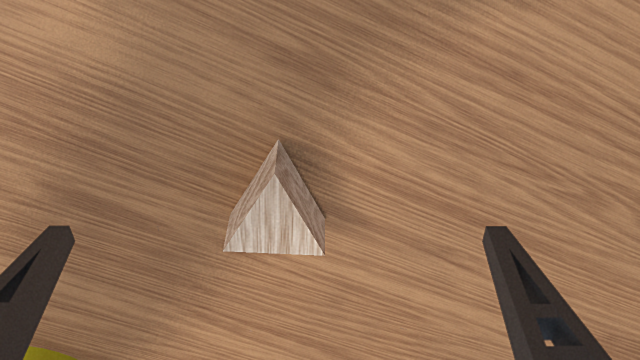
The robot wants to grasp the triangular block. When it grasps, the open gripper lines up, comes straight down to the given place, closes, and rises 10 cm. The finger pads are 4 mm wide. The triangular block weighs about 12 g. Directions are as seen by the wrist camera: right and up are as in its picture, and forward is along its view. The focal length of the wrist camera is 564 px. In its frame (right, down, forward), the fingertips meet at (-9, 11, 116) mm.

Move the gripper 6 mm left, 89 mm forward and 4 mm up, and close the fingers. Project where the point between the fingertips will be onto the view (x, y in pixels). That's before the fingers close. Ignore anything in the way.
(280, 199)

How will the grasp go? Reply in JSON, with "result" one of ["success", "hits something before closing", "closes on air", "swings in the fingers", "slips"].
{"result": "closes on air"}

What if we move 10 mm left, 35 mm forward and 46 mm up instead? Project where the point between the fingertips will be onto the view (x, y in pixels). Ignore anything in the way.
(248, 50)

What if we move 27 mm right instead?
(406, 233)
